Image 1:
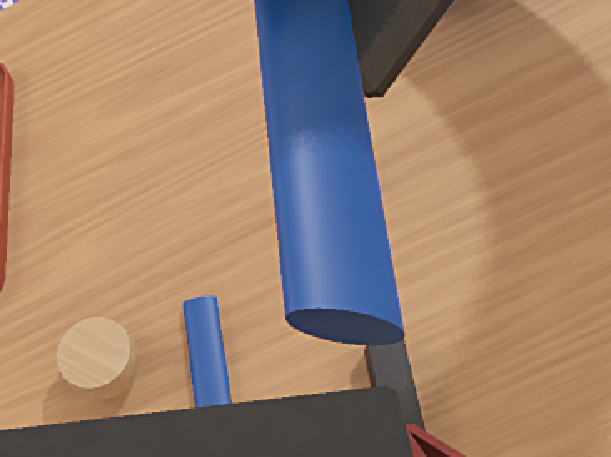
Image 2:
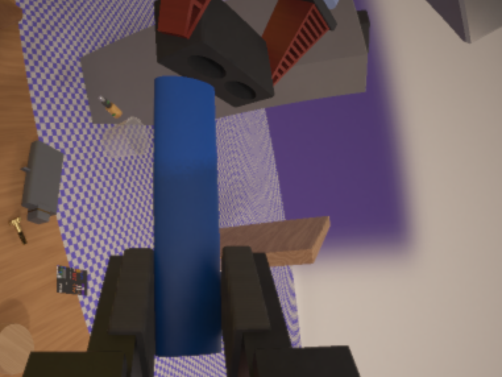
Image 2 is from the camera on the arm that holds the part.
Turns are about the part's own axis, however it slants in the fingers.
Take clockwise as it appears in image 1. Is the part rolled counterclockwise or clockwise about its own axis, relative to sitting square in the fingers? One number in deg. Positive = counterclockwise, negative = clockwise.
23
